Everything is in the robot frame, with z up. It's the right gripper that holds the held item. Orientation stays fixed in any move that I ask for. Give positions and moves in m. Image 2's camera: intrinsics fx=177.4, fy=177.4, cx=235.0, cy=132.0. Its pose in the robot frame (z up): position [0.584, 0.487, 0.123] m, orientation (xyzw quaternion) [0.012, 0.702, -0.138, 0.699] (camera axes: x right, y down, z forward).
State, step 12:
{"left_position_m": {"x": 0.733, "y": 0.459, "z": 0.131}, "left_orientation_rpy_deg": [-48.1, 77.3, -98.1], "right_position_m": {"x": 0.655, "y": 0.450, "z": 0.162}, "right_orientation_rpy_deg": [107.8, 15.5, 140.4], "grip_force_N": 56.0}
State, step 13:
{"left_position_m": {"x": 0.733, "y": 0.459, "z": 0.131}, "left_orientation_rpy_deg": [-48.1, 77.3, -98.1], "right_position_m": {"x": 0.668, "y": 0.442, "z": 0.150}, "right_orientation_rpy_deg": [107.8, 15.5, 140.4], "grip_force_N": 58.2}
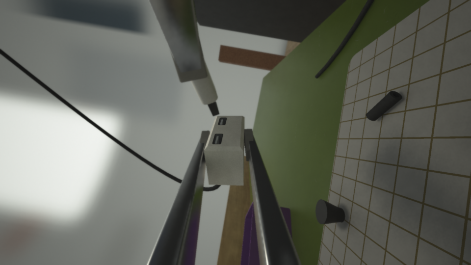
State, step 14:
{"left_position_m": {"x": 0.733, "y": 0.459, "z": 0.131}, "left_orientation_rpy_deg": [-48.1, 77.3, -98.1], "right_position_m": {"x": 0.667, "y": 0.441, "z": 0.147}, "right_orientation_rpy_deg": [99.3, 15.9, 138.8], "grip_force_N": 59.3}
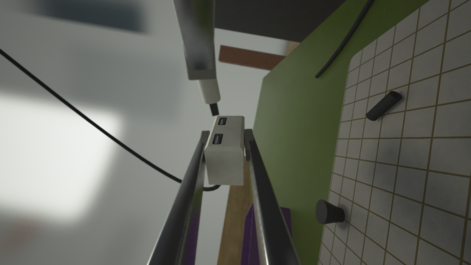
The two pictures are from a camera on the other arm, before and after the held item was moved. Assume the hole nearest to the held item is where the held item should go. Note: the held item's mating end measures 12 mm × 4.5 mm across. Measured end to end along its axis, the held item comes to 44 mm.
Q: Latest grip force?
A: 59.3 N

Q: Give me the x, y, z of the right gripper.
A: {"x": 0.667, "y": 0.441, "z": 0.147}
